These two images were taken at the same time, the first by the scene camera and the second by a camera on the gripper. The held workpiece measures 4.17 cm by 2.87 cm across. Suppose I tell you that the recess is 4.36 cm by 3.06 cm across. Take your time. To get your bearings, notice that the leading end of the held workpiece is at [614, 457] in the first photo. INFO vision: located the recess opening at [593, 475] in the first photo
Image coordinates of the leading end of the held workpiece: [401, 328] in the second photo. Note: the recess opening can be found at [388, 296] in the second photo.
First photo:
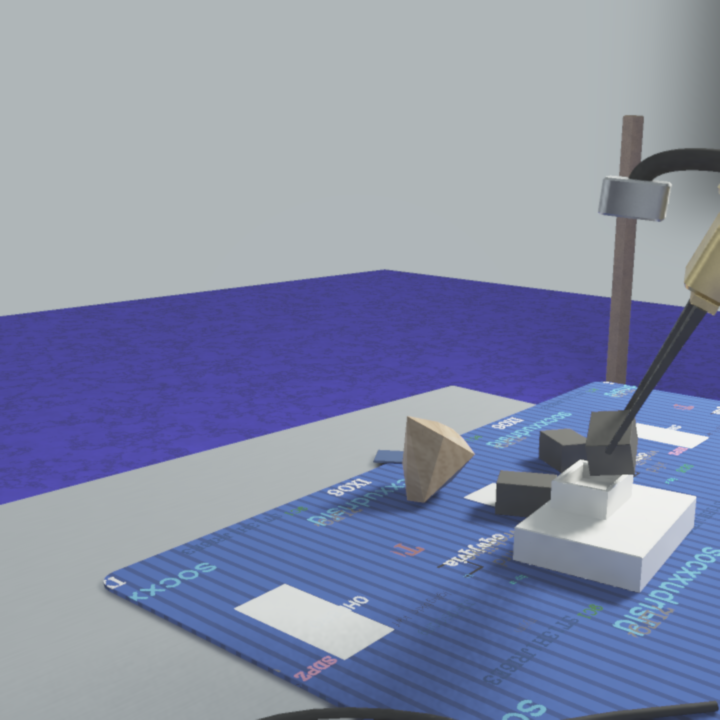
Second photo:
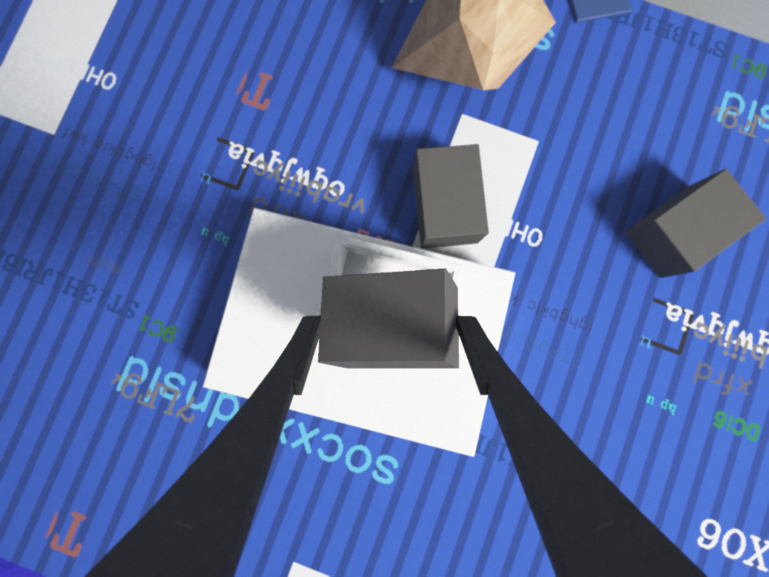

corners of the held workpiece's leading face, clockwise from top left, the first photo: [596, 440], [637, 439], [634, 474], [590, 475]
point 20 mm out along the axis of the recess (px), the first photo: [595, 446]
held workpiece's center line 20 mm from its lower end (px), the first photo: [610, 432]
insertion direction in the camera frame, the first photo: [0.00, 0.97, 0.22]
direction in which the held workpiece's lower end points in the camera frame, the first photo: [0.25, 0.86, 0.44]
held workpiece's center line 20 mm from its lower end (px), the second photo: [384, 318]
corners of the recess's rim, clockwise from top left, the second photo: [345, 246], [451, 272], [433, 347], [325, 320]
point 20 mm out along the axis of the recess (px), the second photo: [389, 291]
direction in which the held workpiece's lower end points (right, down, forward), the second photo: [0.31, 0.25, 0.92]
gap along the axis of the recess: 12.8 mm
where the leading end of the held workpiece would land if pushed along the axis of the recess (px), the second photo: [400, 328]
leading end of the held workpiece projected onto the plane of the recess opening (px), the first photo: [613, 475]
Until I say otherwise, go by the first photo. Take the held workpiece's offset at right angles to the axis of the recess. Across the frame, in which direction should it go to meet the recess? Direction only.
left
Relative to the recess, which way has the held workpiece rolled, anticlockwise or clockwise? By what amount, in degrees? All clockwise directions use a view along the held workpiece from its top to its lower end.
anticlockwise, 14.1 deg
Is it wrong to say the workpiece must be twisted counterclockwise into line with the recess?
Yes
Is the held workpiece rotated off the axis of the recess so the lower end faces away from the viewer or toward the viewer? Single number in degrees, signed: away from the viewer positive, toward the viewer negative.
17.7
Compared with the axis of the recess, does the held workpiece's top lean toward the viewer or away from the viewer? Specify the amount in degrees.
toward, 17.7 deg
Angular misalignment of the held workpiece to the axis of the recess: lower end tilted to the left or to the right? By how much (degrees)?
right, 10.3 deg
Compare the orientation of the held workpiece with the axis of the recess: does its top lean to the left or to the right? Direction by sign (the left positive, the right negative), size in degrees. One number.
10.3
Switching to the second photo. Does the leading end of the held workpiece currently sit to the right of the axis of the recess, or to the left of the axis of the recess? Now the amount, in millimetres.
right, 4.5 mm
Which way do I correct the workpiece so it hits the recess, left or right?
left
